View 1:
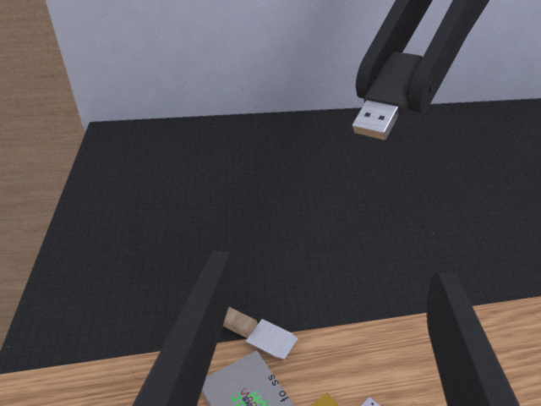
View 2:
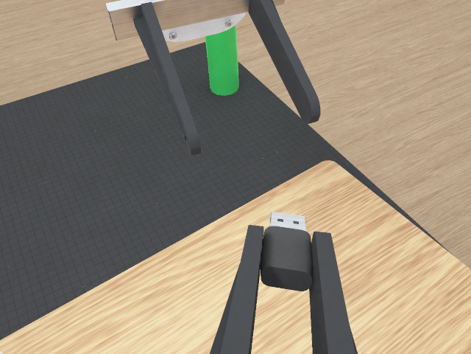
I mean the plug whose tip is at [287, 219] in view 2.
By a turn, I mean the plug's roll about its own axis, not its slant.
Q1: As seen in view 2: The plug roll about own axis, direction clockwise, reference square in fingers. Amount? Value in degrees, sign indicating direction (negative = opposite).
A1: 3
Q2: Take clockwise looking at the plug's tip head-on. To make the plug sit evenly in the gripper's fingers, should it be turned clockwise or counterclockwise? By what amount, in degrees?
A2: 3 deg clockwise
